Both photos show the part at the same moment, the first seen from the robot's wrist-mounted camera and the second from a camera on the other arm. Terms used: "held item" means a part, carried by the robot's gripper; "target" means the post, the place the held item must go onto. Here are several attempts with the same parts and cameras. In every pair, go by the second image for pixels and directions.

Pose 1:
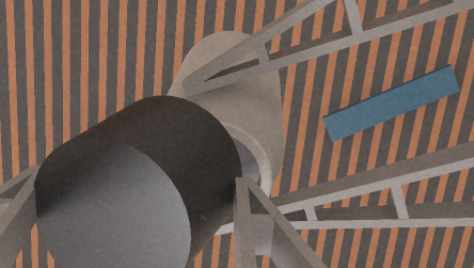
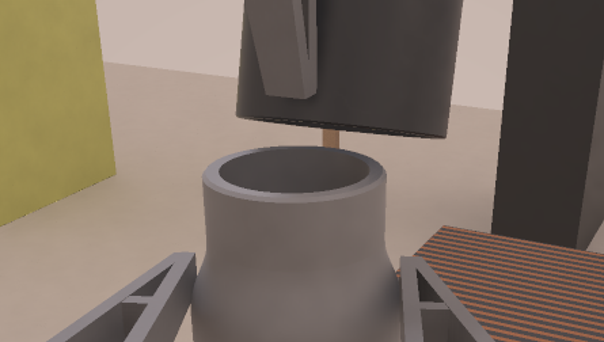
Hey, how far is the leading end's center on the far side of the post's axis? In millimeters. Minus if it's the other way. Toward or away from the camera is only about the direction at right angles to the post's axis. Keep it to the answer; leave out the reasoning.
6.4

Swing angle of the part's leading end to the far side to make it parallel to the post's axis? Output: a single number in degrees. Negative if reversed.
15
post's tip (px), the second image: [294, 169]

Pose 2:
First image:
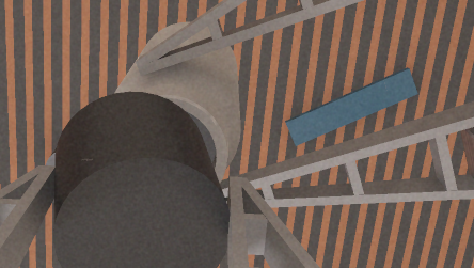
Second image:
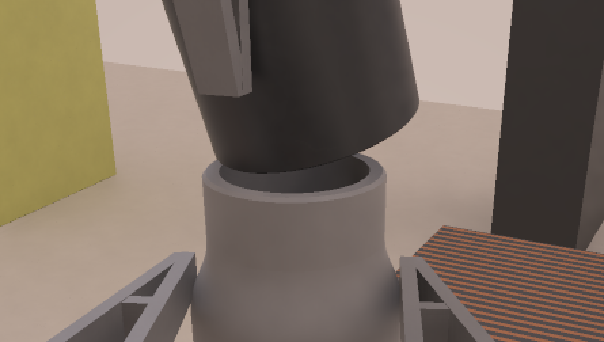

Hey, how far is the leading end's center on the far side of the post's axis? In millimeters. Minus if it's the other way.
6.9

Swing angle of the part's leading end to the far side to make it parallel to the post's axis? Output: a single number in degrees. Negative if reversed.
-7
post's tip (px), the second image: [294, 169]

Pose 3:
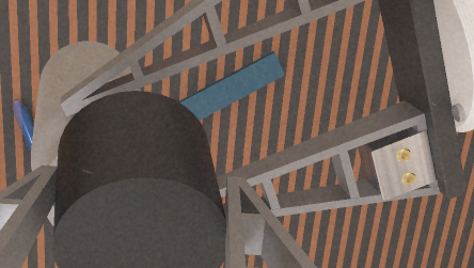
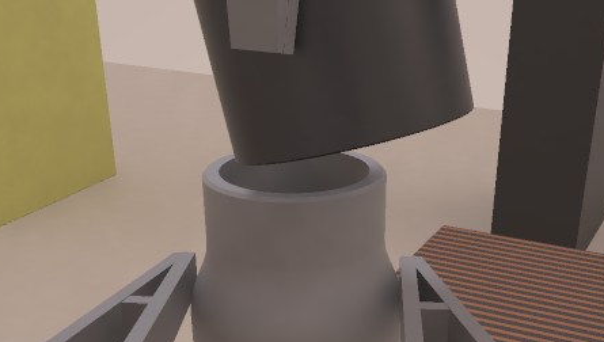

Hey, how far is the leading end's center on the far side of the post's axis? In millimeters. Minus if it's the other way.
-12.8

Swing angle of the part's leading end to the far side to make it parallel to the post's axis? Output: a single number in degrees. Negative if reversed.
9
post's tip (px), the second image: [294, 169]

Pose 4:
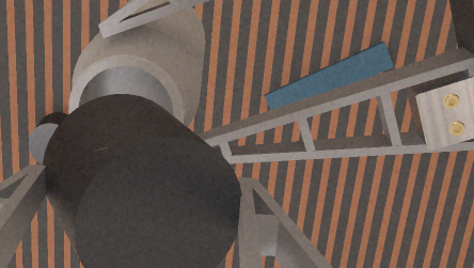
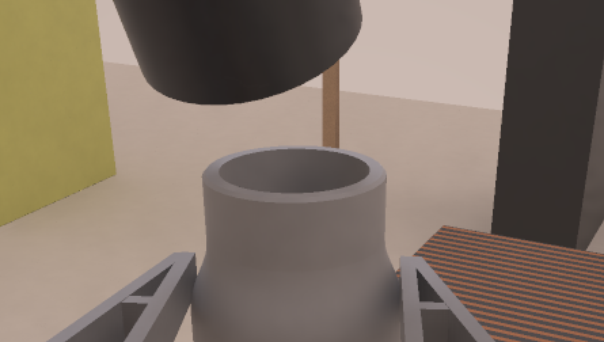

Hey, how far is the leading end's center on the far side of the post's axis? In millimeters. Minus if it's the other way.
3.1

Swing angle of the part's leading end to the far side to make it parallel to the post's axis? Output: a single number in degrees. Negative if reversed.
-22
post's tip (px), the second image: [294, 169]

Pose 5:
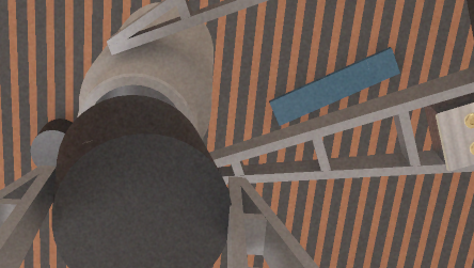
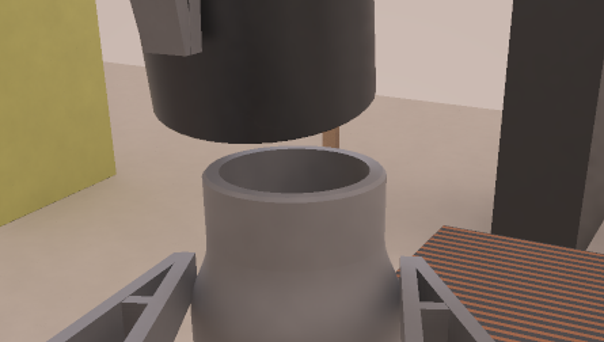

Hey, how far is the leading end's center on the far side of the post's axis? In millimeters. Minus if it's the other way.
1.8

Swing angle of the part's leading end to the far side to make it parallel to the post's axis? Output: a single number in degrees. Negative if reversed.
-10
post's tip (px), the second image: [294, 169]

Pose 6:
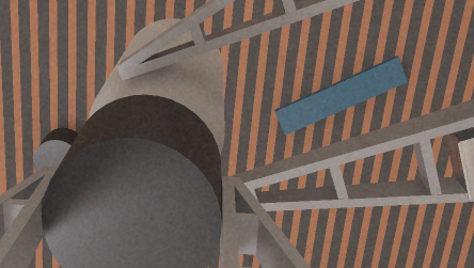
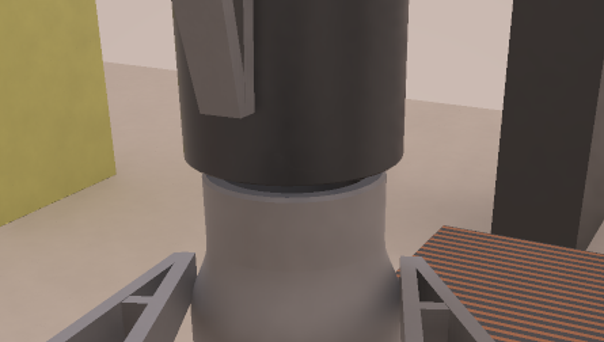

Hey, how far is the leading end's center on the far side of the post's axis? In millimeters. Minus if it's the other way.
0.0

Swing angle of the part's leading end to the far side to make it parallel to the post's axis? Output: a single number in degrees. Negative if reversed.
0
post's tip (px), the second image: [294, 169]
